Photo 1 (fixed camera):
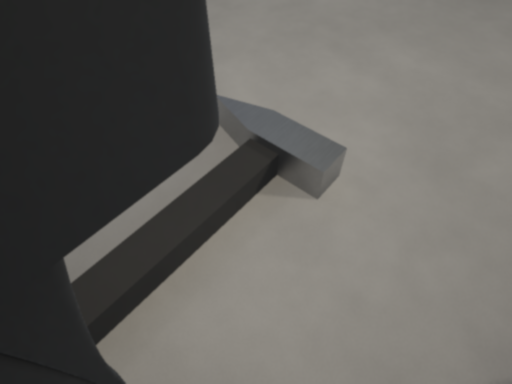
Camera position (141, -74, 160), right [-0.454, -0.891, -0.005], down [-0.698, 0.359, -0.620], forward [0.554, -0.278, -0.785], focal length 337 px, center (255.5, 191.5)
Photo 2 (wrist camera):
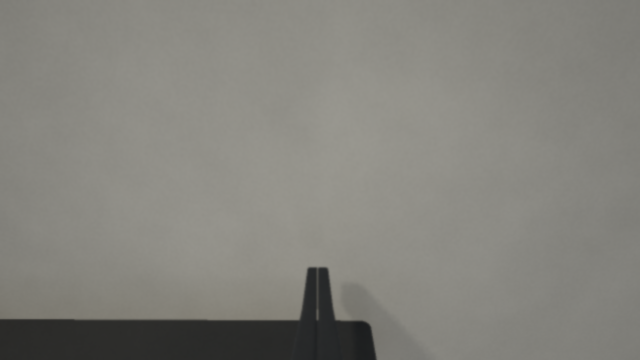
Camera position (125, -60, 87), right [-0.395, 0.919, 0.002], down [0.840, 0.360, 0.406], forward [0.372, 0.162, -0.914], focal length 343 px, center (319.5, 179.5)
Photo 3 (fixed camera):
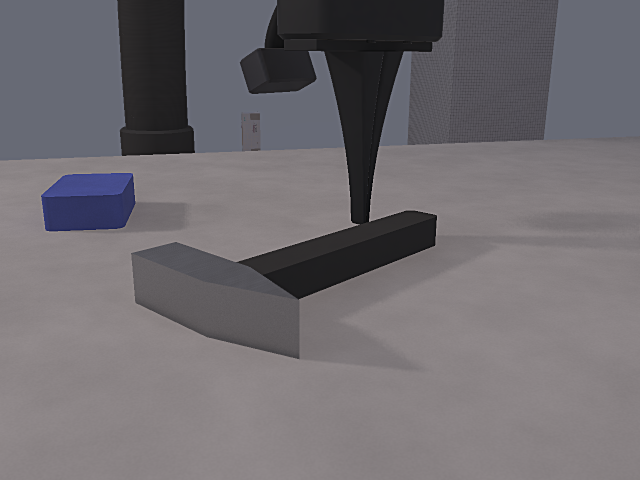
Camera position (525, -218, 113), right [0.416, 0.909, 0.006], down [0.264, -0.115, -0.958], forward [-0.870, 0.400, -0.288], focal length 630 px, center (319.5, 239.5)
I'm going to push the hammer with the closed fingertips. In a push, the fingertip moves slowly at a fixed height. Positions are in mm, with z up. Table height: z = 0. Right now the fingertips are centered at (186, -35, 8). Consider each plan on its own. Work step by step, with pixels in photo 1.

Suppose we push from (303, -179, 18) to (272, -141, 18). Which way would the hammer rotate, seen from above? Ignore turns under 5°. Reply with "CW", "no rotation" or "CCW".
Center of mass: (271, 152)
Path: (286, 100) to (258, 146)
Looking along the push, its line passes 7 mm right of the center of mass.
Pushing on the right turns it counterclockwise.
Answer: CCW

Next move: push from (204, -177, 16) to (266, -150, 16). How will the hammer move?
Center of mass: (271, 152)
Path: (378, 208) to (276, 150)
The line of the push goes through the center of mass.
That leaves almost no lever to turn it.
Answer: It slides along with almost no turn.

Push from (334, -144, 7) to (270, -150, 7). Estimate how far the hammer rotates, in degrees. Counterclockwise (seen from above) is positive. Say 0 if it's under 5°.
Center of mass: (271, 152)
Path: (223, 104) to (271, 156)
Looking along the push, its line passes 1 mm left of the center of mass.
The fingertip meets that side 56° from head-on, so it slides along it, and the force ends up right of the center of mass.
That turns it counterclockwise.
Answer: 15

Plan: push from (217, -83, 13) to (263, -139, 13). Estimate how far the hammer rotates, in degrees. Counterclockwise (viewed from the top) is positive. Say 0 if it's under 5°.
Center of mass: (271, 152)
Path: (202, 266) to (262, 162)
Looking along the push, its line passes 1 mm left of the center of mass.
The fingertip meets that side 74° from head-on, so it slides along it, and the force ends up left of the center of mass.
That turns it clockwise.
Answer: -16

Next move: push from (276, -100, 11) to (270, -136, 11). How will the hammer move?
Center of mass: (271, 152)
Path: (193, 173) to (252, 158)
Looking along the push, its line passes 1 mm right of the center of mass.
The fingertip meets that side 59° from head-on, so it slides along it, and the force ends up right of the center of mass.
That turns it counterclockwise.
Answer: It slides, and turns counterclockwise by about 15° (seen from above).
